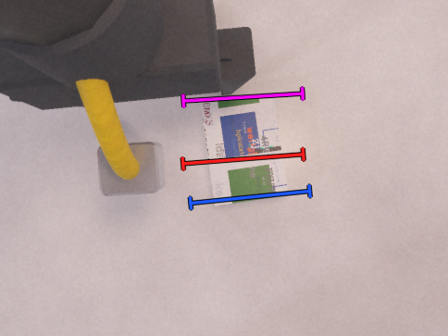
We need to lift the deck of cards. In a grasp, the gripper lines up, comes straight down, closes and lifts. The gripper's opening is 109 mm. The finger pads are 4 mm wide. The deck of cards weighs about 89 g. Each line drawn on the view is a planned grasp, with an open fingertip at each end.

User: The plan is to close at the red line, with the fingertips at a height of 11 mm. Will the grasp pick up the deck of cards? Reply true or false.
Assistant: true
